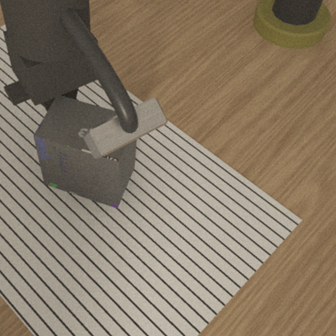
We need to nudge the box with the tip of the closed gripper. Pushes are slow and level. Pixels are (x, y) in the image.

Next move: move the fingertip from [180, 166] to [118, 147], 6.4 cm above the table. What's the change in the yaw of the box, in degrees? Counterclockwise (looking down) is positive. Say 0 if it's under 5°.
0
